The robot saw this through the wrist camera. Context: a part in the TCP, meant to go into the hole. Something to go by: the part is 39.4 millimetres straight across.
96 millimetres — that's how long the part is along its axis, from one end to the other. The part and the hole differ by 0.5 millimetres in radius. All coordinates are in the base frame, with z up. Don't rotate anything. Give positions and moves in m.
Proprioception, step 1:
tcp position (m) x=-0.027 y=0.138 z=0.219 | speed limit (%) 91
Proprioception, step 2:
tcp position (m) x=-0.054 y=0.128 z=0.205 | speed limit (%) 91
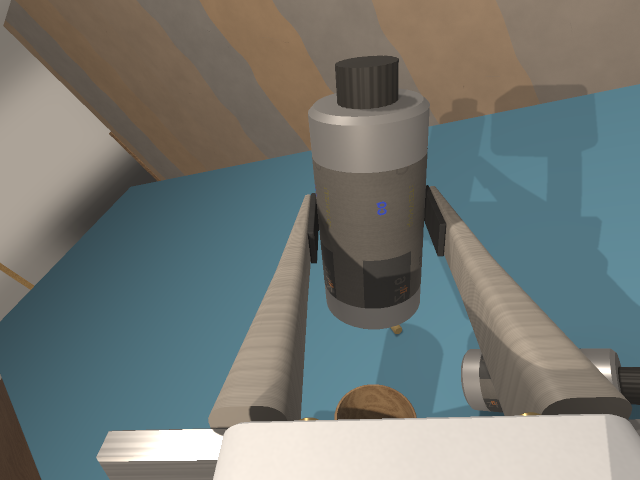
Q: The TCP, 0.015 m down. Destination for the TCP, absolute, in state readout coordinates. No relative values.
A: x=-0.054 y=0.128 z=0.190
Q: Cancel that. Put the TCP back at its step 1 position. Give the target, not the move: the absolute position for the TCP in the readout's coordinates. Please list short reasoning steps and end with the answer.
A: Now at x=-0.054 y=0.128 z=0.205
Move by x=0.027 y=0.010 z=0.014
x: -0.054 + 0.027 = -0.027
y: 0.128 + 0.010 = 0.138
z: 0.205 + 0.014 = 0.219
Answer: x=-0.027 y=0.138 z=0.219
